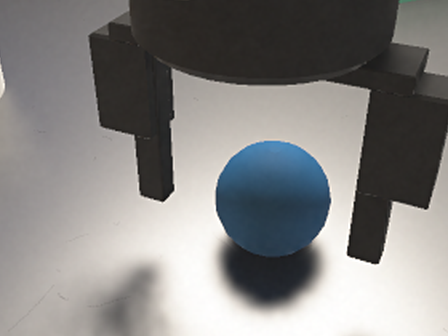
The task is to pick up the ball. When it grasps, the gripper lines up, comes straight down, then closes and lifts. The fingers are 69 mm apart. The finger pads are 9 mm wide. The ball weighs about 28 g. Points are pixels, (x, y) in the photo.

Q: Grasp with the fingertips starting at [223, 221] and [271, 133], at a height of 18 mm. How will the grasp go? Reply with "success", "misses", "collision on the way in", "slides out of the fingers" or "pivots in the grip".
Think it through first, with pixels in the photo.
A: Way in: a finger hits the ball at [233, 191].
Answer: collision on the way in
